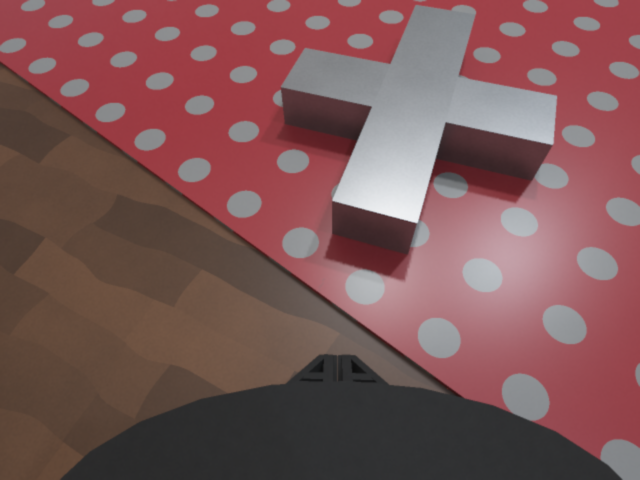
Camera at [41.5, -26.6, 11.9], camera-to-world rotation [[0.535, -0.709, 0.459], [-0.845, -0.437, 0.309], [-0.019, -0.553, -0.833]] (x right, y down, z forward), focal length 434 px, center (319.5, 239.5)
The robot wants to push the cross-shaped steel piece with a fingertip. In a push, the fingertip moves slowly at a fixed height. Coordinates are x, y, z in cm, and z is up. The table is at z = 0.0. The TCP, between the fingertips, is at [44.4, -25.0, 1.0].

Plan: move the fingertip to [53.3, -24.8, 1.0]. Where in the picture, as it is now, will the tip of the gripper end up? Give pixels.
[464, 148]

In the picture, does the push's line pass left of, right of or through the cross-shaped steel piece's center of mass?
Right of it

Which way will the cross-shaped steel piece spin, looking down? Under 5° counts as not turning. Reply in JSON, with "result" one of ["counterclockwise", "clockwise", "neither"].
{"result": "counterclockwise"}

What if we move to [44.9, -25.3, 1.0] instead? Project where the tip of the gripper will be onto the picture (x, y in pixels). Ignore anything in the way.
[358, 358]
